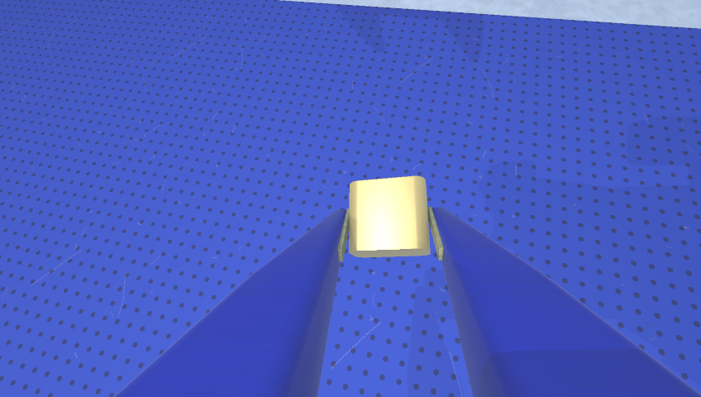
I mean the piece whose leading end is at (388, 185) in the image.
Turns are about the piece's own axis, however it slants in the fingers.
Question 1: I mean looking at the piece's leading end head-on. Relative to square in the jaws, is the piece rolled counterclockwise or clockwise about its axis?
clockwise

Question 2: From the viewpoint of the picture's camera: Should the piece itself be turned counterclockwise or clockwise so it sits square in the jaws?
clockwise

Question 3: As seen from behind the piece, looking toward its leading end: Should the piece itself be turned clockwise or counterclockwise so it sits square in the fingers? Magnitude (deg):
8° clockwise

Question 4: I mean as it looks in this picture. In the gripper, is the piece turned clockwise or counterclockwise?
counterclockwise
